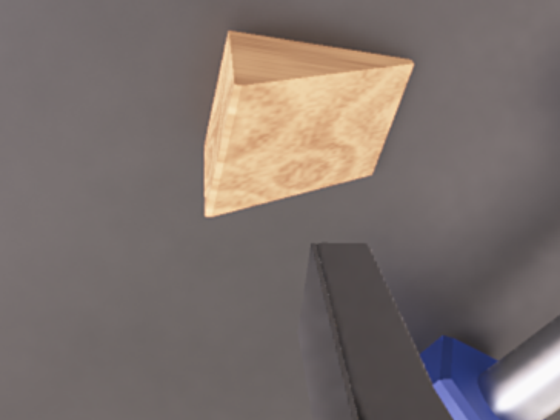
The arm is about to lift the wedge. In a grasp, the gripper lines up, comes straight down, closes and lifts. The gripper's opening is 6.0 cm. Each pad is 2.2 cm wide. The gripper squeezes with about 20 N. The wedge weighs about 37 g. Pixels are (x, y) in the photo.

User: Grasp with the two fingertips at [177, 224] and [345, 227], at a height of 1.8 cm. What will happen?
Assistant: The fingers miss it, and close on air.
